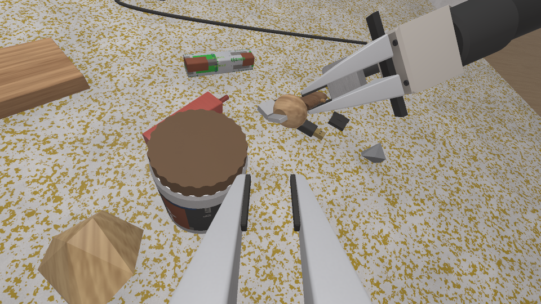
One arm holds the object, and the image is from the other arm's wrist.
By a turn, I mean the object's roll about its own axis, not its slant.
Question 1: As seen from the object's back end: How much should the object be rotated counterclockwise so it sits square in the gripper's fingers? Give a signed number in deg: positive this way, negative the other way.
-18
